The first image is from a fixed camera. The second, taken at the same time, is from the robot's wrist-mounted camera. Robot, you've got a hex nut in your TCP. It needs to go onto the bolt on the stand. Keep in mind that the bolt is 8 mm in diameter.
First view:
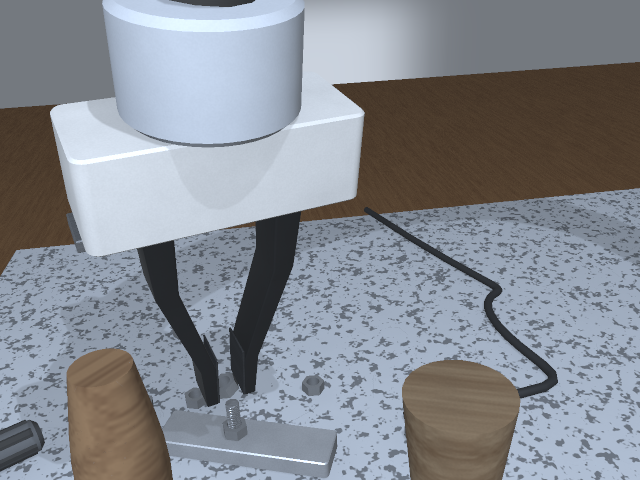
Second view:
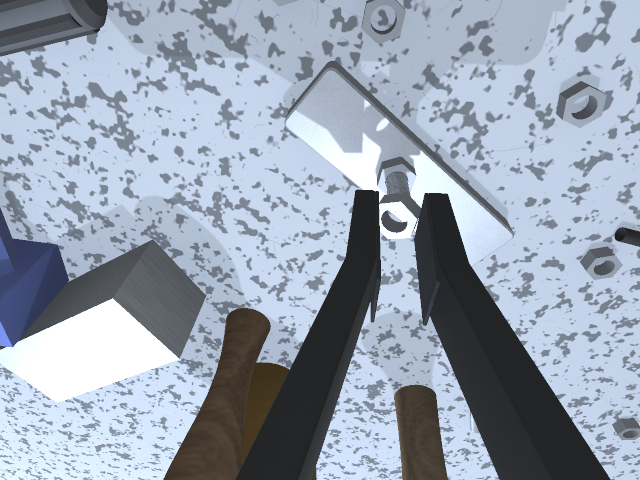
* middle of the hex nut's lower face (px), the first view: x=228, y=389
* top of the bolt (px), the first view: x=231, y=402
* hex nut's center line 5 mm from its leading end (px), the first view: x=224, y=384
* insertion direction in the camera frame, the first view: [0.04, 0.90, 0.43]
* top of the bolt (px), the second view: x=399, y=202
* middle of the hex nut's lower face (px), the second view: x=400, y=210
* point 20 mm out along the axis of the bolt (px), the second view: x=405, y=236
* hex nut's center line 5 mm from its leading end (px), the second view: x=395, y=218
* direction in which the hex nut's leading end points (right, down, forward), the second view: [0.41, -0.52, 0.75]
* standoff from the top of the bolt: 8 mm
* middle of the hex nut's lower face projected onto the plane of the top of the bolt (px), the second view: x=398, y=198
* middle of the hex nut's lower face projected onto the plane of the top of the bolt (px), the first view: x=229, y=401

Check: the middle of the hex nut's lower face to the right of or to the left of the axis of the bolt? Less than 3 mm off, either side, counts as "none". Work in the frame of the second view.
none

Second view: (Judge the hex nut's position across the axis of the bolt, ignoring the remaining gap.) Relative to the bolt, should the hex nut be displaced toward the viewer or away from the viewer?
Away from the viewer

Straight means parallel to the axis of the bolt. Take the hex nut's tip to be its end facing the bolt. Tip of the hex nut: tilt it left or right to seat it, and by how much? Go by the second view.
Left by 19°

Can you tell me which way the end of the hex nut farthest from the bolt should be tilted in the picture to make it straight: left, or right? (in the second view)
Right

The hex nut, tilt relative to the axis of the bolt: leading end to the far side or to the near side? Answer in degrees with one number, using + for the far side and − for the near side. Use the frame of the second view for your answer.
6
